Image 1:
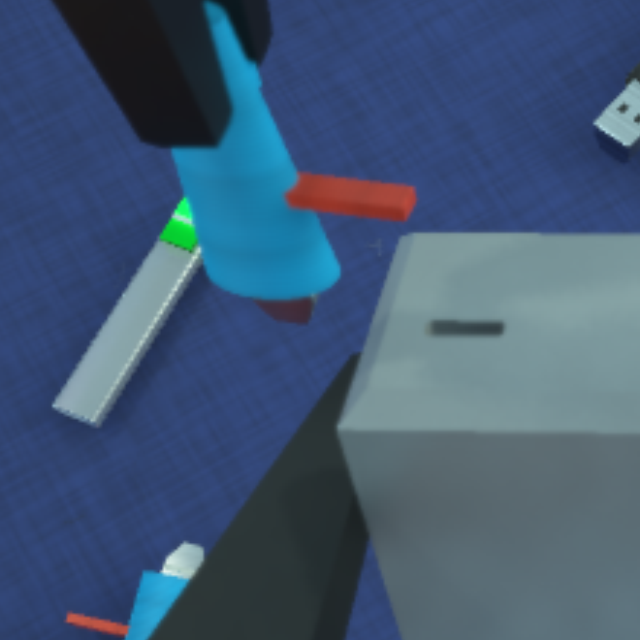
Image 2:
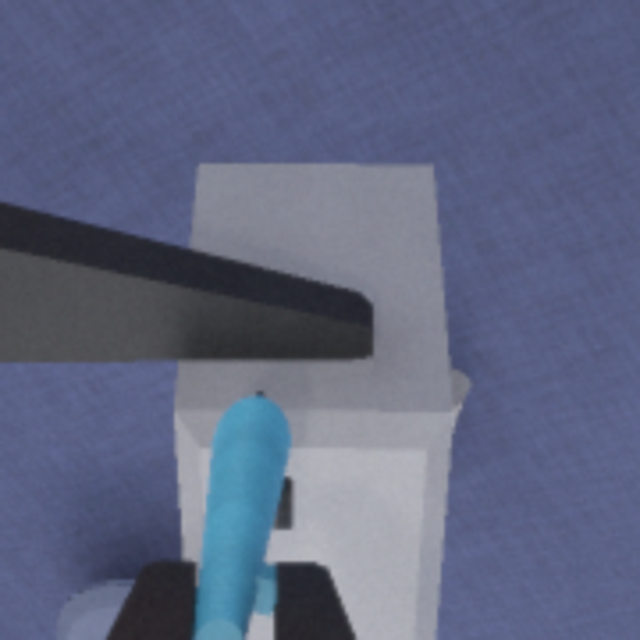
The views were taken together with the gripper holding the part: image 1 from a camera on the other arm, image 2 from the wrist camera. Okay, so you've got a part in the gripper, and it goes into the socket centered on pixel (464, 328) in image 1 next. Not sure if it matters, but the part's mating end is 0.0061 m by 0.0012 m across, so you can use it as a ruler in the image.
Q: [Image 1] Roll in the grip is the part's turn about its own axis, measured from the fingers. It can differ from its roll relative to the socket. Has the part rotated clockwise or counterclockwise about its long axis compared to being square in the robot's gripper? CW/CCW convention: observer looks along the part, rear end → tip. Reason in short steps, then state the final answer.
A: Across its tip, its midline runs from [275, 318] to [308, 322]
Square in the fingers, that would run from [274, 320] to [309, 320]
So it's rolled about 10° clockwise
=> clockwise
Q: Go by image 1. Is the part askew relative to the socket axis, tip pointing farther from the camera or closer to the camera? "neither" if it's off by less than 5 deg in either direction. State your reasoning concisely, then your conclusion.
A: If it were straight, the part would be seen about 51° from end-on
It's seen about 48° from end-on
Its rear end leans 51 - 48 = 3° closer to the camera, so its tip points farther from the camera
=> neither
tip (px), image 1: [292, 320]
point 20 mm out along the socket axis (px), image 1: [425, 134]
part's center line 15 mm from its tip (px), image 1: [241, 184]
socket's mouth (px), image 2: [282, 503]
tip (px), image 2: [258, 404]
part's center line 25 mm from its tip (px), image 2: [225, 601]
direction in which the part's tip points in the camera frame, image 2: [0.08, -0.71, 0.70]
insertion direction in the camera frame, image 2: [0.00, -0.71, 0.70]
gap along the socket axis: 2.5 mm
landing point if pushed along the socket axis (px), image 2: [258, 387]
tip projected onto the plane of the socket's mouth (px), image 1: [298, 342]
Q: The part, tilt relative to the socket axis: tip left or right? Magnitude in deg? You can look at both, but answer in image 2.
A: right, 4 deg
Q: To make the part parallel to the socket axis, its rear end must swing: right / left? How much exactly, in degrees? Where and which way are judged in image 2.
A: right, 4 deg
